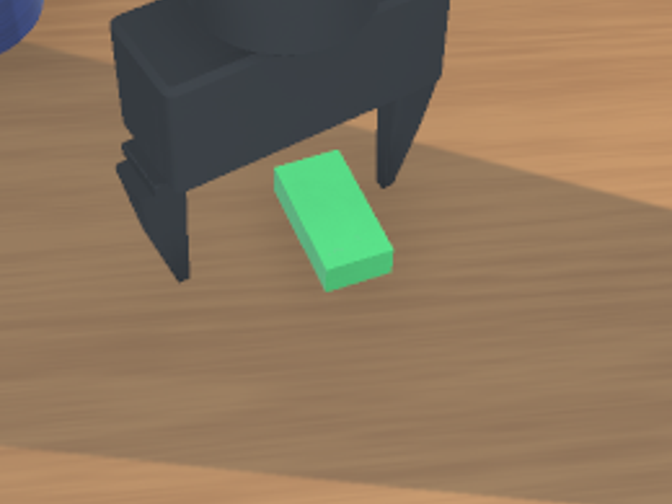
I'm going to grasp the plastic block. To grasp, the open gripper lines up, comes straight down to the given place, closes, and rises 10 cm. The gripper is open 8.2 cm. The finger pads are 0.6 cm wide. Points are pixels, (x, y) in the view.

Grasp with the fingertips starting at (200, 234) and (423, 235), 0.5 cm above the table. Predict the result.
It's held firmly, and lifts cleanly.
